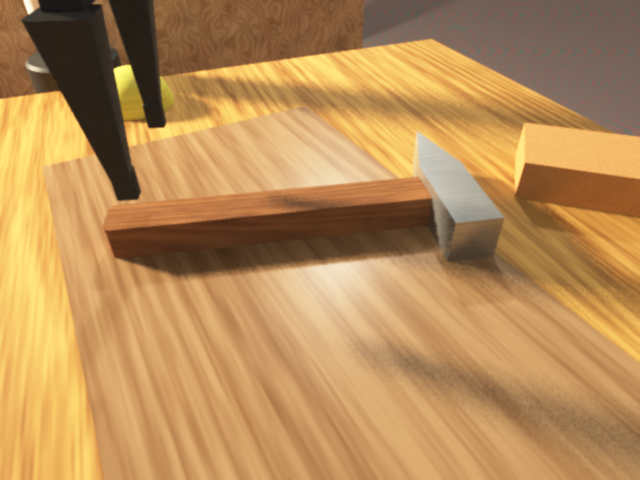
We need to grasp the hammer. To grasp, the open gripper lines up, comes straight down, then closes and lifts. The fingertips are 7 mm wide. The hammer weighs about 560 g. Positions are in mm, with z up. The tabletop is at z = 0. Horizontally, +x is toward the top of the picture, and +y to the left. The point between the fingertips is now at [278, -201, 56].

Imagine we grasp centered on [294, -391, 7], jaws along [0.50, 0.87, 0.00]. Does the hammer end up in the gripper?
No
